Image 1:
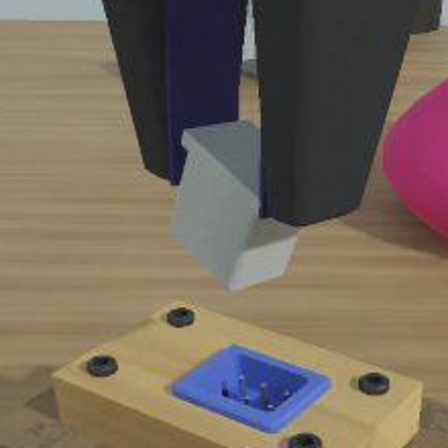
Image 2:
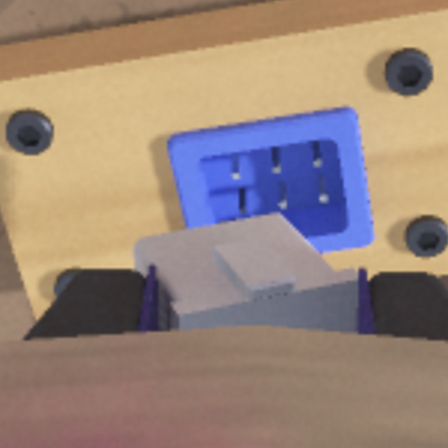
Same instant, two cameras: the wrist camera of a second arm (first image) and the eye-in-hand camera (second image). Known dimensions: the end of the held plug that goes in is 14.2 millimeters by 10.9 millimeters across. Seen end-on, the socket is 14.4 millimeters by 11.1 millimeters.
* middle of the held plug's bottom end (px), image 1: (226, 252)
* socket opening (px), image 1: (251, 381)
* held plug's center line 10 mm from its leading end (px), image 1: (245, 191)
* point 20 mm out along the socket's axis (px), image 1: (245, 254)
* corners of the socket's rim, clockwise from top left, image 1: (190, 383), (235, 351), (312, 379), (269, 413)
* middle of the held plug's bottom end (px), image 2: (210, 278)
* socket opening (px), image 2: (273, 196)
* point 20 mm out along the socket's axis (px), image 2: (278, 308)
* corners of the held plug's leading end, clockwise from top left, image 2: (131, 237), (283, 210), (283, 316), (138, 346)
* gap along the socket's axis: 18 mm
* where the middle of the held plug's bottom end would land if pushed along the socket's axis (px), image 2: (214, 180)
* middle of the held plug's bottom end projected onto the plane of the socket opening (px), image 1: (232, 362)
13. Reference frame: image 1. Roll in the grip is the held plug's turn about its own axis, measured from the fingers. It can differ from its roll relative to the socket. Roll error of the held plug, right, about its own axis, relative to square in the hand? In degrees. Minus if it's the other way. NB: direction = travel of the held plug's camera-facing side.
1
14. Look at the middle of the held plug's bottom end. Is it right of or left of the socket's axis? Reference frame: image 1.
left
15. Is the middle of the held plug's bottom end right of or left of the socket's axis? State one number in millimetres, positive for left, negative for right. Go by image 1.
3
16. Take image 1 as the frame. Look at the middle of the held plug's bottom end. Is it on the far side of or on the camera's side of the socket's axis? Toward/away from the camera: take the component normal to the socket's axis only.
far side
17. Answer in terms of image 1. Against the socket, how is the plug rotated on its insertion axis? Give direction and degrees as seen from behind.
Clockwise 10°
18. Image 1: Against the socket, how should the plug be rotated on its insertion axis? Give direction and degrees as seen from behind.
Anticlockwise 10°
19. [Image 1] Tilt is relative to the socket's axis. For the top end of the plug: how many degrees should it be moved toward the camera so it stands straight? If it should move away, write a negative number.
-12°
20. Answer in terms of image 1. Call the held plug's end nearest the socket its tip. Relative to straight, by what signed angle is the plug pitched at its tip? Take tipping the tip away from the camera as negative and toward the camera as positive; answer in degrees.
-12°
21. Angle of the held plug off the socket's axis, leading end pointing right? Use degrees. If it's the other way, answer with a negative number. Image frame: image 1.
-18
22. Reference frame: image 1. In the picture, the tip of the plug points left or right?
left
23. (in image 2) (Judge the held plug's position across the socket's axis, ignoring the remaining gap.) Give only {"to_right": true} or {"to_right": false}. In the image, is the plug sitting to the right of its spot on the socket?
{"to_right": false}
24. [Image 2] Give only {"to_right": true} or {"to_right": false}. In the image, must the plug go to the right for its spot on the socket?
{"to_right": true}
